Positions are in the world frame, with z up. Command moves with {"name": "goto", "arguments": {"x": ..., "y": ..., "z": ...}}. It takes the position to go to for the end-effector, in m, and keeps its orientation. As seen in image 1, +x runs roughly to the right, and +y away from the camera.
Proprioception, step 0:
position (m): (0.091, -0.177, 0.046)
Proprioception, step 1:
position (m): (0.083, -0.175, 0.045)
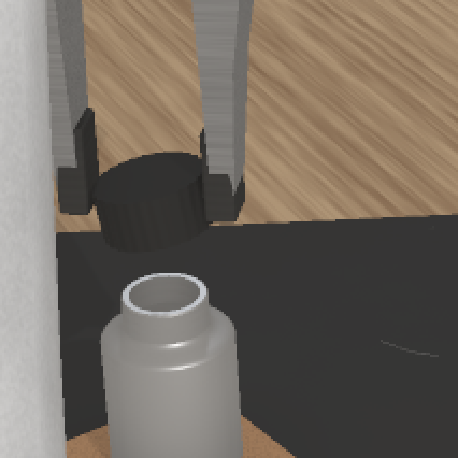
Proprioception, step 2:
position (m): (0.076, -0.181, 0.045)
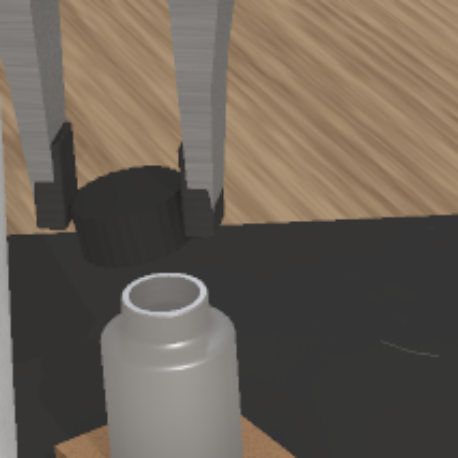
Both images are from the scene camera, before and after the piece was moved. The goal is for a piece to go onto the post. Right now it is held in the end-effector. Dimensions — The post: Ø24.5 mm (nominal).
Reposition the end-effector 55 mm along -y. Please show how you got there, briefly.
Now at (0.076, -0.181, 0.045)
Move by (0.000, -0.055, 0.000)
x: 0.076 + 0.000 = 0.076
y: -0.181 - 0.055 = -0.236
z: 0.045 + 0.000 = 0.045
Answer: {"name": "goto", "arguments": {"x": 0.076, "y": -0.236, "z": 0.045}}
